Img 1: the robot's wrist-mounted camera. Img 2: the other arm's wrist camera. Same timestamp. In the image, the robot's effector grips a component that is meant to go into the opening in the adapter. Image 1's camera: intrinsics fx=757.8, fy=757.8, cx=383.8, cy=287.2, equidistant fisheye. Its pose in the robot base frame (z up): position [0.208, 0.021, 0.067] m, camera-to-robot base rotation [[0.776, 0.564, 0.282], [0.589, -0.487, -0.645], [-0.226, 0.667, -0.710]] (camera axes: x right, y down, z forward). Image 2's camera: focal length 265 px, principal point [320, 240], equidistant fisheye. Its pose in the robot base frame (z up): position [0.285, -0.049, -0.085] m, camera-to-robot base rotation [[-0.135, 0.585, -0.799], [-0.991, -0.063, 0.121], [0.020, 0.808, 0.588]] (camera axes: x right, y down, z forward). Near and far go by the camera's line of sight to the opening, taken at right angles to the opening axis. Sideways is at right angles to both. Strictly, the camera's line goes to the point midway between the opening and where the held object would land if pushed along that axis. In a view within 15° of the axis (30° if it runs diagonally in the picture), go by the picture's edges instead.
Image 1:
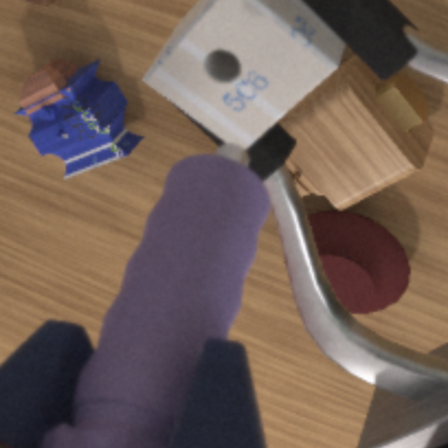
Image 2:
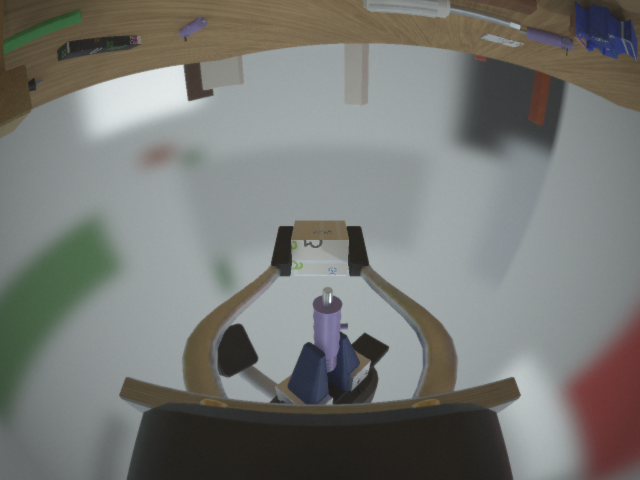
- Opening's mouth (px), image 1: [221, 66]
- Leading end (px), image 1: [233, 155]
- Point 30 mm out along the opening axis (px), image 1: [142, 228]
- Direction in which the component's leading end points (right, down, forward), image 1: [0.11, -0.75, 0.66]
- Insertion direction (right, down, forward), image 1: [0.11, -0.74, 0.66]
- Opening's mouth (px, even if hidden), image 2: [320, 262]
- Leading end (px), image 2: [327, 289]
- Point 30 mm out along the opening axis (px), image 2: [320, 314]
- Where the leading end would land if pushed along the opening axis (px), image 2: [328, 271]
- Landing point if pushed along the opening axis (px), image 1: [250, 112]
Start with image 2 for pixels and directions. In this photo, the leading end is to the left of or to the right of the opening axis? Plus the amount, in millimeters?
Right, 3.2 mm
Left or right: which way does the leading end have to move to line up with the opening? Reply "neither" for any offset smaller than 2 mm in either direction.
Left
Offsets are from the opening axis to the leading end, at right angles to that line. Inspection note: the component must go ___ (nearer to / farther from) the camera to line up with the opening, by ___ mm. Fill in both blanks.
Farther from, 7.1 mm
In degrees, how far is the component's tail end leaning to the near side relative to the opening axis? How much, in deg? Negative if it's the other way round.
0
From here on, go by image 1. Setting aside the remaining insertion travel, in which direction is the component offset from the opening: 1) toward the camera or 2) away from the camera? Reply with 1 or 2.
2
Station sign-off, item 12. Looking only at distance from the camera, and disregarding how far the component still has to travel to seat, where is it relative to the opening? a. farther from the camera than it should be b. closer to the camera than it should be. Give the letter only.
a
